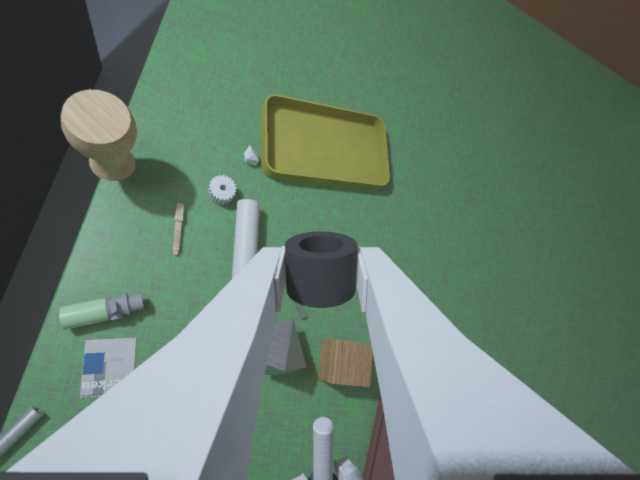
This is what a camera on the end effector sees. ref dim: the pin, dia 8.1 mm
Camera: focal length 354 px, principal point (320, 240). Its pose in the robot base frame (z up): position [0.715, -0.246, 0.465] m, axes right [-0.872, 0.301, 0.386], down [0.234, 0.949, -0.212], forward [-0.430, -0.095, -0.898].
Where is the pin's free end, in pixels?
(323, 424)
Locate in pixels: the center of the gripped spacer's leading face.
(320, 289)
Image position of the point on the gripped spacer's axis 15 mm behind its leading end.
(321, 247)
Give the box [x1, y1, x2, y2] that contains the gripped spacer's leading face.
[286, 273, 355, 308]
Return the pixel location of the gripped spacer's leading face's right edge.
(355, 289)
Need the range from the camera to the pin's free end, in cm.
15.7 cm
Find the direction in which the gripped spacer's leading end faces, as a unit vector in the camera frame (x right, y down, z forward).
[0.00, 0.93, 0.37]
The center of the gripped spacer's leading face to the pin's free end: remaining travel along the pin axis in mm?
61.8 mm
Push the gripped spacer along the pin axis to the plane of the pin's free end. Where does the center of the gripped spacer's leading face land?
(320, 429)
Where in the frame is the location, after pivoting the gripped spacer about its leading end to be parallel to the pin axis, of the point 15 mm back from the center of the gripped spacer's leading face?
(321, 247)
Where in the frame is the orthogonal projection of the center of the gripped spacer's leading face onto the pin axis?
(324, 286)
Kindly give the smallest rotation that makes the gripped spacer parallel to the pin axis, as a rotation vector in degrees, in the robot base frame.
[0, 0, 0]
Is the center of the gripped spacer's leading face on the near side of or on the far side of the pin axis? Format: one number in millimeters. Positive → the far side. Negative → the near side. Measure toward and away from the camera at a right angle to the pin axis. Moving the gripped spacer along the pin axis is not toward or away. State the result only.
-2.3
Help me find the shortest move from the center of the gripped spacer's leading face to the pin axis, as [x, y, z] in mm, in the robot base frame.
[-2.1, -0.7, -1.3]
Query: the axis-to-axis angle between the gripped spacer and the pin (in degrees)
0°
